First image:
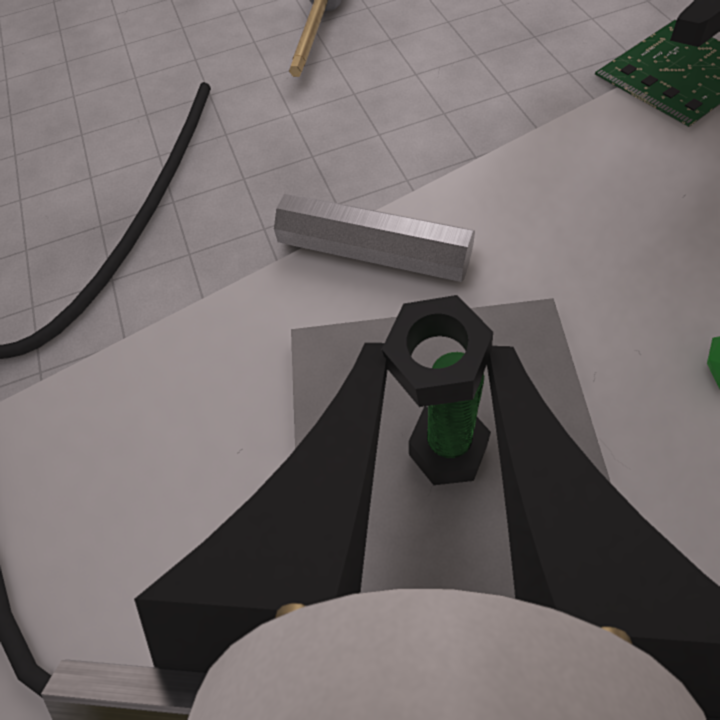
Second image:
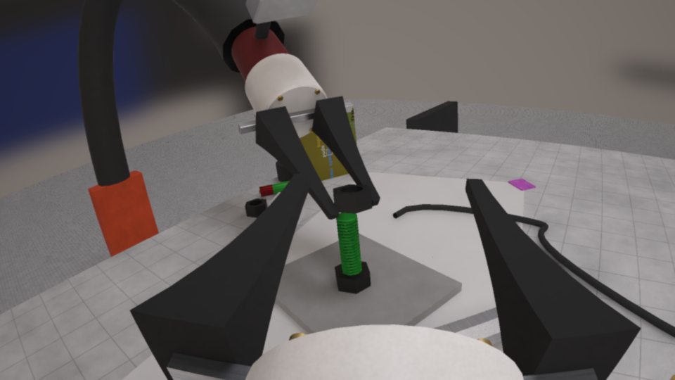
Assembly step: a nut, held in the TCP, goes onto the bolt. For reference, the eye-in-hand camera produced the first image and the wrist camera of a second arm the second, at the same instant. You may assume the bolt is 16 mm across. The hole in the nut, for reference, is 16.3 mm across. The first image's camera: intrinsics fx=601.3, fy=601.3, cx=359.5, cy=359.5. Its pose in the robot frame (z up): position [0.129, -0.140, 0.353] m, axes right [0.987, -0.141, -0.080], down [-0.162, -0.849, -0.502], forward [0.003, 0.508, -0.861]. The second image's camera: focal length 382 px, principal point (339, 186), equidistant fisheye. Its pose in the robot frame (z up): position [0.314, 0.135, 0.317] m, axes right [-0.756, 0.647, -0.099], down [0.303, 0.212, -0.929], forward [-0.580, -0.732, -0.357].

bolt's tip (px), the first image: (457, 373)
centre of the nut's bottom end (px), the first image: (439, 362)
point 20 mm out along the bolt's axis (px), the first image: (461, 336)
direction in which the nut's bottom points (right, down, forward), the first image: [0.16, 0.42, 0.89]
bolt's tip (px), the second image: (346, 215)
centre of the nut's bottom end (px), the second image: (352, 207)
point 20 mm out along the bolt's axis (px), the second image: (343, 190)
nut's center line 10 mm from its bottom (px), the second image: (351, 194)
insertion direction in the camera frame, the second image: [0.10, 0.93, 0.36]
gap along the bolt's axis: 5 mm
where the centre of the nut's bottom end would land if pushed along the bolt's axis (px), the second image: (353, 214)
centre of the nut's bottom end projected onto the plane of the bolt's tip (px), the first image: (438, 371)

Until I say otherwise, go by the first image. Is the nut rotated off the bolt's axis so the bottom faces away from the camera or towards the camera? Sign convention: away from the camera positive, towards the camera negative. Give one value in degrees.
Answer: 5

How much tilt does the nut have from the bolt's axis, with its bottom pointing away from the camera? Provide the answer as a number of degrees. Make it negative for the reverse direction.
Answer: 5

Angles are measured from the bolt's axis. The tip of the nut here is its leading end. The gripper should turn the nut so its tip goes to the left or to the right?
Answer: So the tip goes to the left.

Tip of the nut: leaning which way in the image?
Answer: Right

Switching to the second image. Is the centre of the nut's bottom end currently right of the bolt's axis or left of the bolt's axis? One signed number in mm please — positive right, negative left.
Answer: 5

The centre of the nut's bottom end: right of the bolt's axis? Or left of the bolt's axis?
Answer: right
